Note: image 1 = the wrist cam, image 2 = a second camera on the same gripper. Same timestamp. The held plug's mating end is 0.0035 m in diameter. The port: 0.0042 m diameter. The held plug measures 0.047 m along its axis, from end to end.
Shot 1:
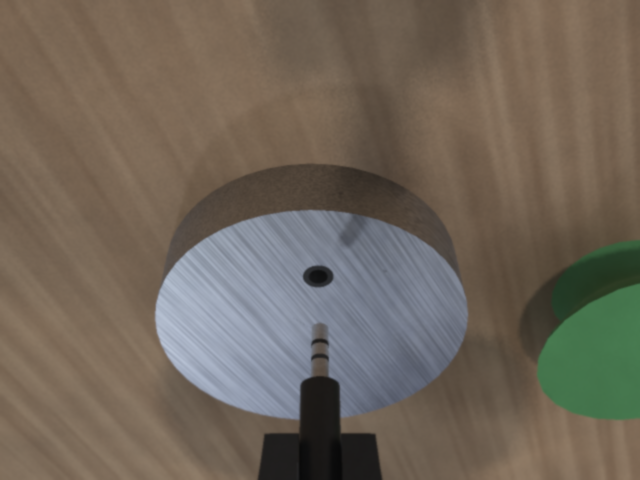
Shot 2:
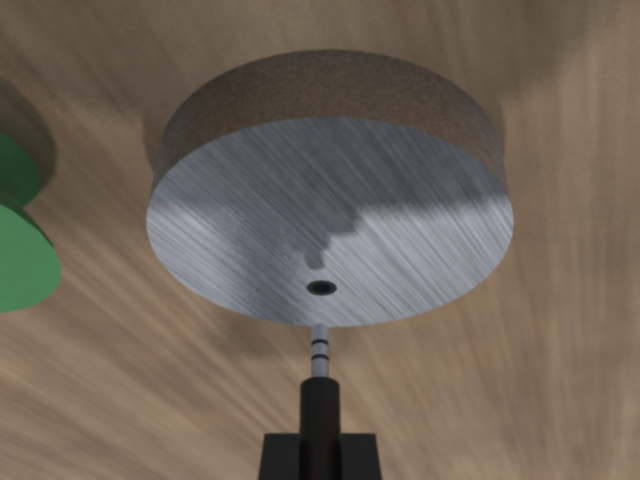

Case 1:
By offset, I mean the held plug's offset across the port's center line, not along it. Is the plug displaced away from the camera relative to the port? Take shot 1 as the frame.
Yes

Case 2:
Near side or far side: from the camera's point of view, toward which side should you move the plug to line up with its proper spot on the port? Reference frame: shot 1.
Near side

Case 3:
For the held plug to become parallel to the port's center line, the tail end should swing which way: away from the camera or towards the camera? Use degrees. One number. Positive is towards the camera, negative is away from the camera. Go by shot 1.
7

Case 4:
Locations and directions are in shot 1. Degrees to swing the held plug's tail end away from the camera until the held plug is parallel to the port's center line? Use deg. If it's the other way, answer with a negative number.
-7
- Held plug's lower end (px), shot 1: [320, 325]
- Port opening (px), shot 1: [318, 276]
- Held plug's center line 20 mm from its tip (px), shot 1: [320, 414]
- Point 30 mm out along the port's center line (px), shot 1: [319, 391]
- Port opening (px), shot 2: [321, 288]
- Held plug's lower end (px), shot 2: [319, 326]
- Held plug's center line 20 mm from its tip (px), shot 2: [319, 415]
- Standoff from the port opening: 11.1 mm
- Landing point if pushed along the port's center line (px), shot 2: [320, 280]
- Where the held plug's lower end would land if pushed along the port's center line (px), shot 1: [319, 287]
